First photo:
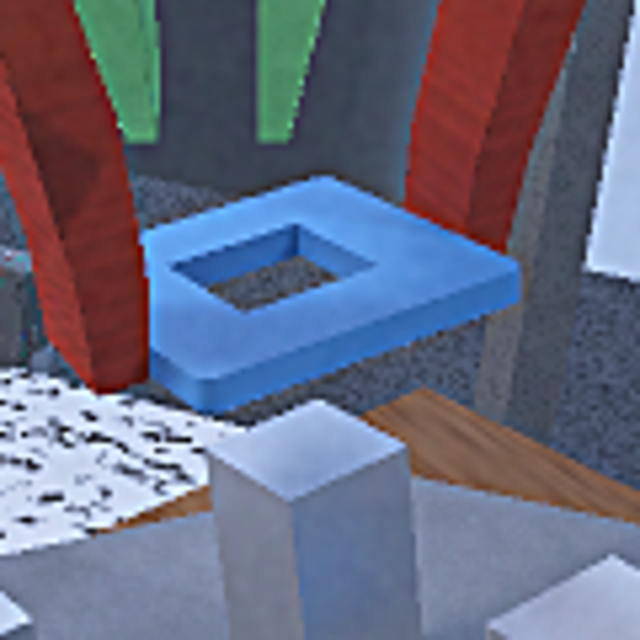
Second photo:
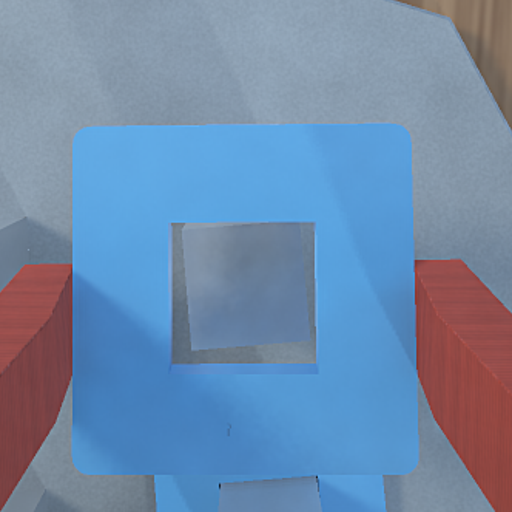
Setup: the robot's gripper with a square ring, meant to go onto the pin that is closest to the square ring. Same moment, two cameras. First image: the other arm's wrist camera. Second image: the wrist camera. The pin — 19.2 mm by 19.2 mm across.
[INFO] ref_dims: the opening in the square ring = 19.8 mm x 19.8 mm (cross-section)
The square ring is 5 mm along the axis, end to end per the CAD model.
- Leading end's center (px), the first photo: (275, 298)
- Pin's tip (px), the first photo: (304, 447)
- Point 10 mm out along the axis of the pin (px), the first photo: (297, 379)
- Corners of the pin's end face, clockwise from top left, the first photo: (204, 448), (319, 398), (407, 446), (288, 501)
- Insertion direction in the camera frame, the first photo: [0.11, 0.89, 0.44]
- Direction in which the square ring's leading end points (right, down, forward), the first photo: [0.11, 0.89, 0.44]
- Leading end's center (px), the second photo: (243, 290)
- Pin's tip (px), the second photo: (245, 284)
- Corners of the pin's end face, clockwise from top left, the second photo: (181, 229), (299, 219), (310, 340), (191, 350)
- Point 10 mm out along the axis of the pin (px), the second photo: (244, 298)
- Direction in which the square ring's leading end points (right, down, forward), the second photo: [0.03, 0.07, 1.00]
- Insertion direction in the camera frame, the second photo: [0.03, 0.07, 1.00]
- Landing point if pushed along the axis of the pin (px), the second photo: (245, 263)
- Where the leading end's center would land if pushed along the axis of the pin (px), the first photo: (290, 437)
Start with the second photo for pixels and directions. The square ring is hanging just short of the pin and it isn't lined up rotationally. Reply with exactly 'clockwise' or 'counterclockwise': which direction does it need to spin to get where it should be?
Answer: counterclockwise
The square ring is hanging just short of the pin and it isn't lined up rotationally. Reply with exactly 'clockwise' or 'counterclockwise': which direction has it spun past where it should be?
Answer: clockwise
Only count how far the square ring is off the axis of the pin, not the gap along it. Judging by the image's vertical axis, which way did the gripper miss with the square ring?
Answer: Up
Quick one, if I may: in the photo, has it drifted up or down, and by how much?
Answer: Up, 3.4 mm
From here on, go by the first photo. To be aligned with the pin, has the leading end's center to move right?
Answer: Yes
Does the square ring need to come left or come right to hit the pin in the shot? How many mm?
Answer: Right, 1.7 mm
